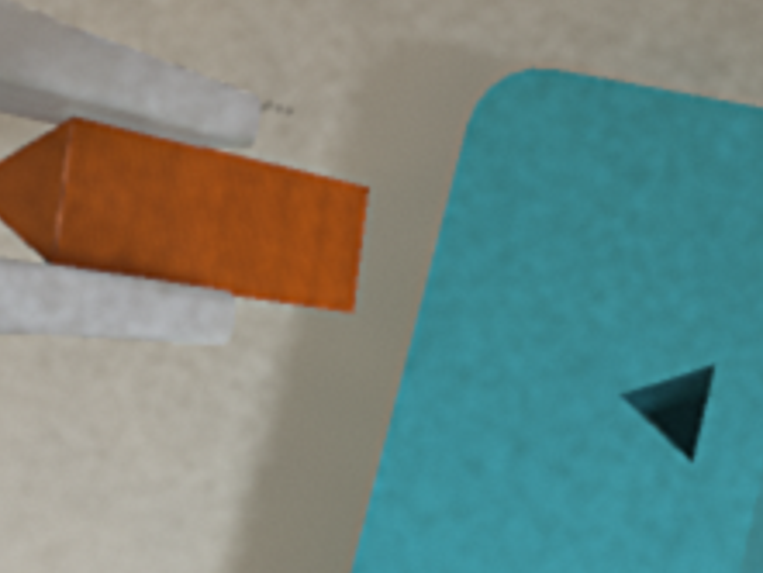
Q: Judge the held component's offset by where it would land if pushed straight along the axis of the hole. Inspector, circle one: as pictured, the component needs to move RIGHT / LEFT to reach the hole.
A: Right
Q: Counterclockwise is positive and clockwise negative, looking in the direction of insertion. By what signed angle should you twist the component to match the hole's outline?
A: -5°
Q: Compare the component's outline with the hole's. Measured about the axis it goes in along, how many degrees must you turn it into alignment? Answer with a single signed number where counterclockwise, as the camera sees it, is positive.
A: -5 degrees
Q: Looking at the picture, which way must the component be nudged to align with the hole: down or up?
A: Down
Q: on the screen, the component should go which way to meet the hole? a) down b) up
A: a
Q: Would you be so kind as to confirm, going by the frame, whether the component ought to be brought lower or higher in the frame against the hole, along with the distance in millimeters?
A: Lower, 3.5 mm
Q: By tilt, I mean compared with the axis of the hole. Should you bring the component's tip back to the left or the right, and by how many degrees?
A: The left, 15°
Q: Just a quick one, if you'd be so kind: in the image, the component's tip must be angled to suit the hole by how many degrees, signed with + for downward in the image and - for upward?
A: +5°
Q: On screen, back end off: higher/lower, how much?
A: Lower, 5°
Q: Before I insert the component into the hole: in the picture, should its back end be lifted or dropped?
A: Lifted
